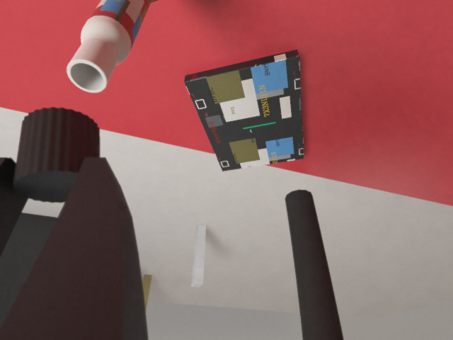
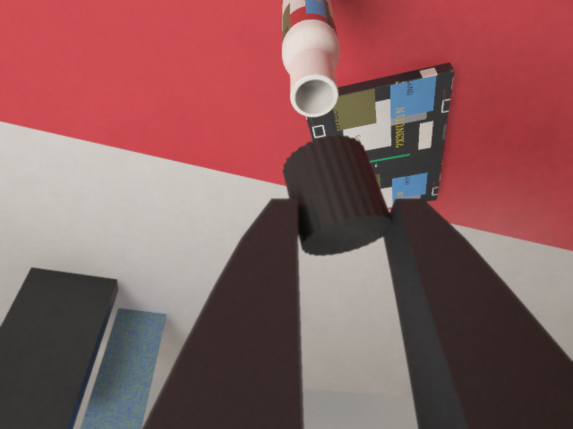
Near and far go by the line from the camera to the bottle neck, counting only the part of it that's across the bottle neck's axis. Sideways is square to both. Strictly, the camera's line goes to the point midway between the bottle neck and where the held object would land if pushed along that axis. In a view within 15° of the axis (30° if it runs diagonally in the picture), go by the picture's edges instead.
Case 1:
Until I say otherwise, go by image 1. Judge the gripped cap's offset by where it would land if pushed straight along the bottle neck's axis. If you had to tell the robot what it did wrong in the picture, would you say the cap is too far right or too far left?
I'd say it's too far right.

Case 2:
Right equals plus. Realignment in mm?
-1.1 mm

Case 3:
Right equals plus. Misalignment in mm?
1.1 mm

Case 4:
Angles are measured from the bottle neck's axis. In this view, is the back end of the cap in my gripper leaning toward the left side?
No

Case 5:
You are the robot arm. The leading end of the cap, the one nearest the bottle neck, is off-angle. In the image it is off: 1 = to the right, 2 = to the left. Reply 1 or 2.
2

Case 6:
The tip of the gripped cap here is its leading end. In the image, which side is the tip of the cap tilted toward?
Left
